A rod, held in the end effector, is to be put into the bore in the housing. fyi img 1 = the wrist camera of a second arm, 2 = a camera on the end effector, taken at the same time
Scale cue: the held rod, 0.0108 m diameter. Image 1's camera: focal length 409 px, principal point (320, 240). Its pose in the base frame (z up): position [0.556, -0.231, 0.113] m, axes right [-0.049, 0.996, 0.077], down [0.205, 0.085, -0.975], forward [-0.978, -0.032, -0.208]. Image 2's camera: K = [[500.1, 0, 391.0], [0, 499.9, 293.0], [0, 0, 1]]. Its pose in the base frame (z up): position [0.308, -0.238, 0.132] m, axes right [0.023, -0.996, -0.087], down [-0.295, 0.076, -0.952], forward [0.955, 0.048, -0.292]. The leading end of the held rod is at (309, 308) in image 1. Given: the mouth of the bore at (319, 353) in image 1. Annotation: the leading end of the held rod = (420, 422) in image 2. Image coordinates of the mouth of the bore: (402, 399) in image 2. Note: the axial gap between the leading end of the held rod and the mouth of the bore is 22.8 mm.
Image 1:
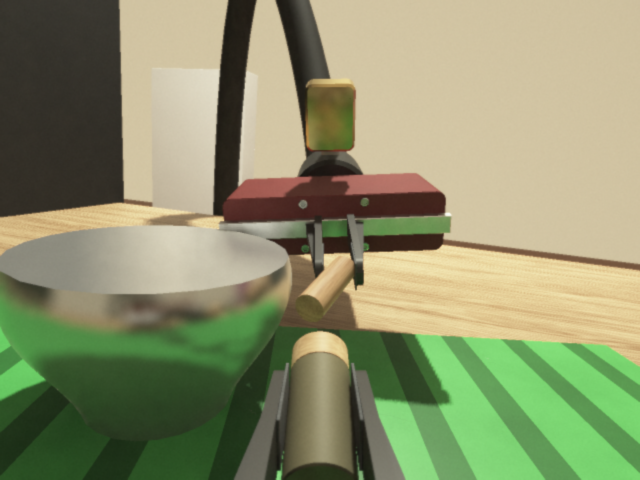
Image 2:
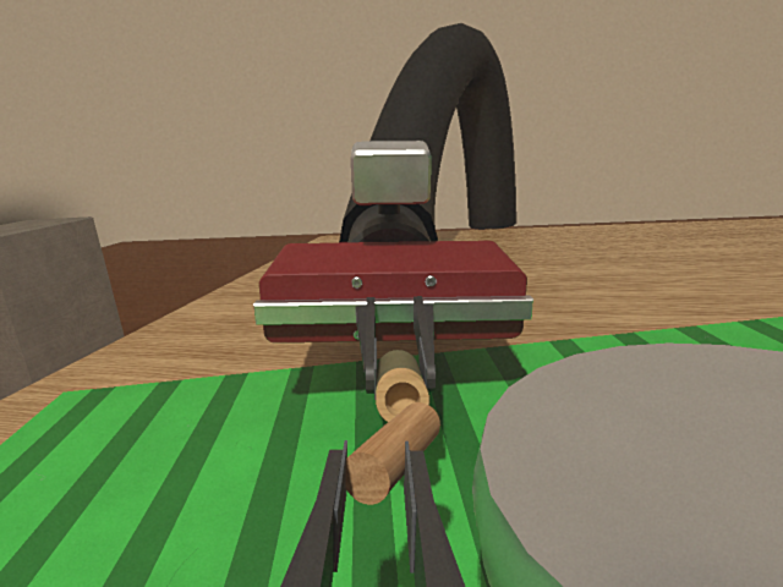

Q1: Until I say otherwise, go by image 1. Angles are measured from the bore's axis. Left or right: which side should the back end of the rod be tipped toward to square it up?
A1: Left
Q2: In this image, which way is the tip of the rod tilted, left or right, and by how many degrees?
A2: Left, 24 degrees
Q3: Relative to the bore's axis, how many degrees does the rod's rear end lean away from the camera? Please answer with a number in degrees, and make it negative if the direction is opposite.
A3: 2
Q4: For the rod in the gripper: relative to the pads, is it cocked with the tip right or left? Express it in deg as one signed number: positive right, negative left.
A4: -24
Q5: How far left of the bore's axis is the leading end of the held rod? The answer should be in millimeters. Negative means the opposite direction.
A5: 4
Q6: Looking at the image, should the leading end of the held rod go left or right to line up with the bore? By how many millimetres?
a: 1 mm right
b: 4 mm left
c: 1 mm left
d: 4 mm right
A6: d
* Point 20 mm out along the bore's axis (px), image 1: (319, 314)
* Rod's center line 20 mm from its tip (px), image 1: (331, 282)
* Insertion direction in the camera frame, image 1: [0.00, 0.43, -0.90]
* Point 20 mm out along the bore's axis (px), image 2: (405, 420)
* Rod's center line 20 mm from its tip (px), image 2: (391, 452)
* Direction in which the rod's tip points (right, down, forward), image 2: [0.39, -0.10, 0.92]
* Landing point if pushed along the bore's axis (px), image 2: (414, 398)
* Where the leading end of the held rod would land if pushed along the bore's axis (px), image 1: (307, 353)
